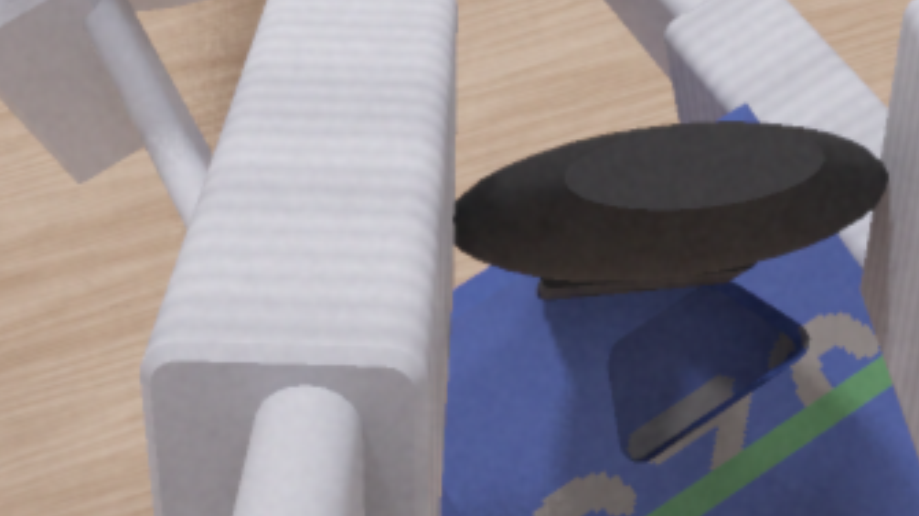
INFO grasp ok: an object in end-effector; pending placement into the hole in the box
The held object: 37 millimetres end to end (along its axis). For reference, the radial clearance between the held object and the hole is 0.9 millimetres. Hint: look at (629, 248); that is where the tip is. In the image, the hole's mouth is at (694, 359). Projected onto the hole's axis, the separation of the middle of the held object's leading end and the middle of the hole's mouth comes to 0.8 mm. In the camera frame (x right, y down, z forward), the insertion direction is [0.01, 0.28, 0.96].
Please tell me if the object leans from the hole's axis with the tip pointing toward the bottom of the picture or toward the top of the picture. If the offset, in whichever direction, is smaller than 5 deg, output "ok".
ok

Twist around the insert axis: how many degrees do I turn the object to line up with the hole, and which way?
27°, counterclockwise

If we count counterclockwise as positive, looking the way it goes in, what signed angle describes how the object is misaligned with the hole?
-27°

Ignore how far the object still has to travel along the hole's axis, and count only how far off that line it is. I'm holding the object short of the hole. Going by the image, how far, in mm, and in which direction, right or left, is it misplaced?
4.8 mm, left

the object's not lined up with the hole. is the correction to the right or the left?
to the right

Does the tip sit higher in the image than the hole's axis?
yes

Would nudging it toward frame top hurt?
Yes

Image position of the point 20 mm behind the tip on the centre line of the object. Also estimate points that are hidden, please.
(658, 212)

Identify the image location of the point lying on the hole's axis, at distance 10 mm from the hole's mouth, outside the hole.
(714, 353)

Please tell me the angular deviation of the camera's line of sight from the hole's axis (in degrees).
8

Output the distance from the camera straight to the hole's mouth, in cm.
11.6 cm

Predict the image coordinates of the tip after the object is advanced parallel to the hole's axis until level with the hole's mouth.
(628, 249)

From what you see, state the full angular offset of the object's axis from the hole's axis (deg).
0
